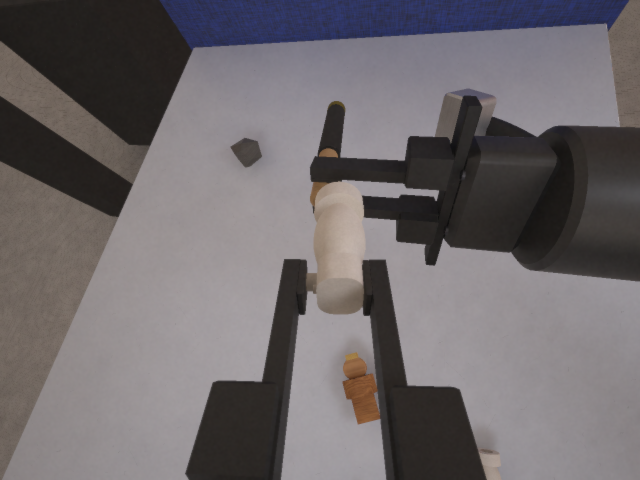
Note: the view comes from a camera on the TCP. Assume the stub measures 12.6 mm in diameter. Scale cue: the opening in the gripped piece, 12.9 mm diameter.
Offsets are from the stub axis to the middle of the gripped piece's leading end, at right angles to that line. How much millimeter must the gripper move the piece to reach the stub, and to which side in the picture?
9.3 mm to the left
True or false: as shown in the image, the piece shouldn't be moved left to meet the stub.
False
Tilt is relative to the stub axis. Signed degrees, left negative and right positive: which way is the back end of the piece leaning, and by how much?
+3°
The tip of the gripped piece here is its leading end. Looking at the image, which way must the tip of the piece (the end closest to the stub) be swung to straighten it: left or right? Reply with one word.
right
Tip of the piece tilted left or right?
Left
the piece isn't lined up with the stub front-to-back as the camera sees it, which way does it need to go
back, away from the camera
